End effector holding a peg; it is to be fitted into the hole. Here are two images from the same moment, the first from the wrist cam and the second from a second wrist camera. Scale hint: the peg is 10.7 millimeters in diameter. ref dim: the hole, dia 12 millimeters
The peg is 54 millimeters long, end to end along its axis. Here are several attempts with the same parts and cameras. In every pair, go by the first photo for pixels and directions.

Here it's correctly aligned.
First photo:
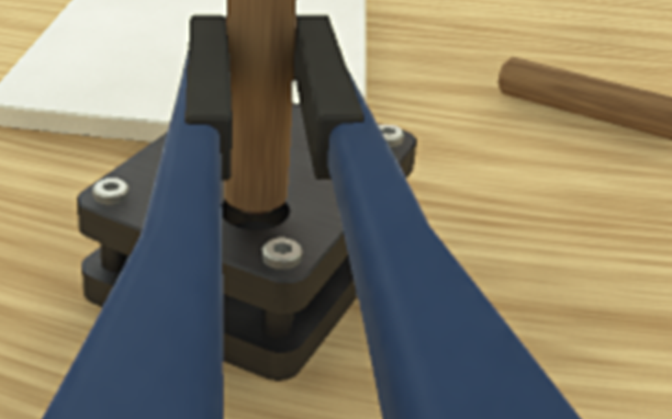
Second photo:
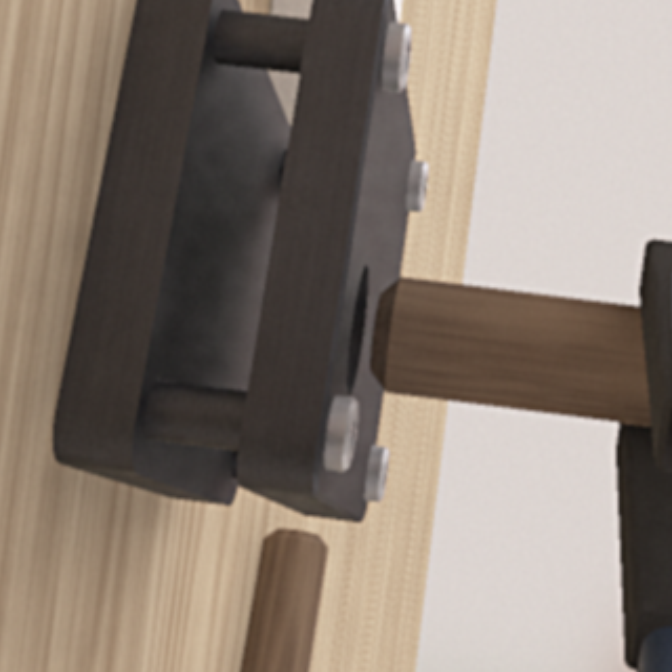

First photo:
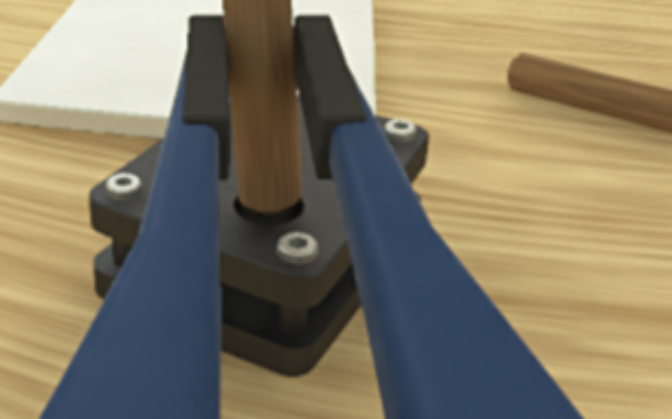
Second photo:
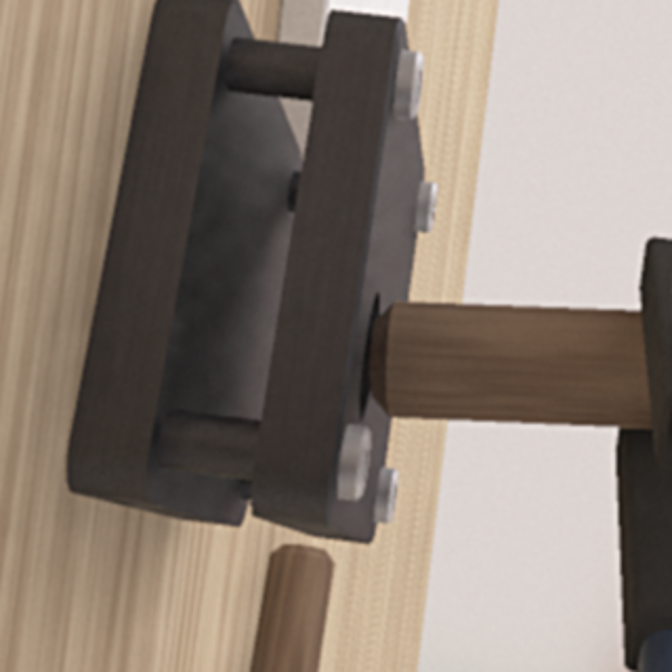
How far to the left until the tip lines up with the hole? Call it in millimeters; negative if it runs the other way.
0

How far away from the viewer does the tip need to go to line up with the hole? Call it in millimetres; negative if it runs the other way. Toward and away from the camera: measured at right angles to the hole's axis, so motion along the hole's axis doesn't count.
0
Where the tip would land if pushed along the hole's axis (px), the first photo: [270, 203]
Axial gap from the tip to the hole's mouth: 0 mm

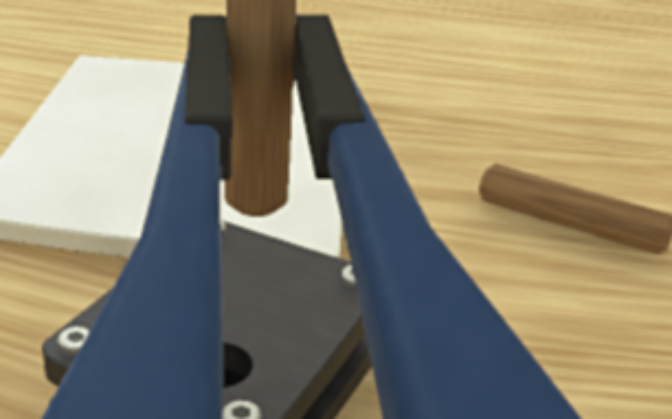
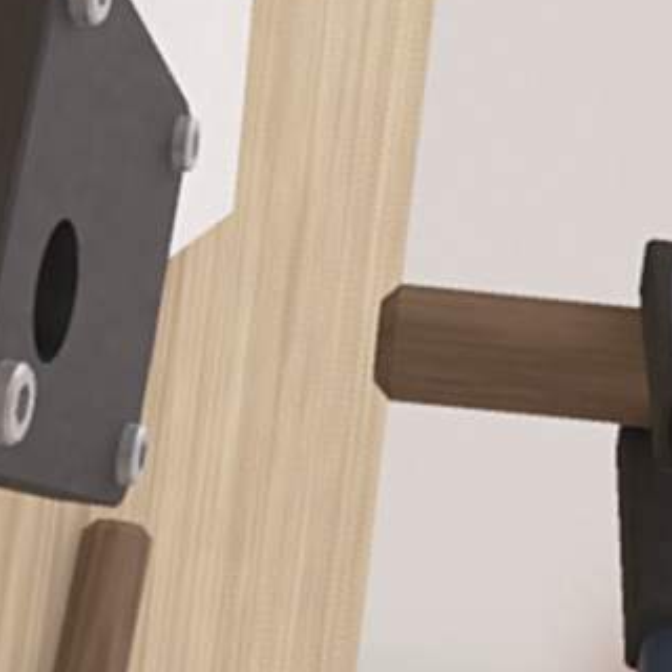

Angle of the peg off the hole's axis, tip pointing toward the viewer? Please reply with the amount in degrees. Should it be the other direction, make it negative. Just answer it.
2

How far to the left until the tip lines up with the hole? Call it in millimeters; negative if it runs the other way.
5

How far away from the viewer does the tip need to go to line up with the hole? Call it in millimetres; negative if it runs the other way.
-11
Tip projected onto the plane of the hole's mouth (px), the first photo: [250, 323]
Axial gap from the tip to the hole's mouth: 26 mm
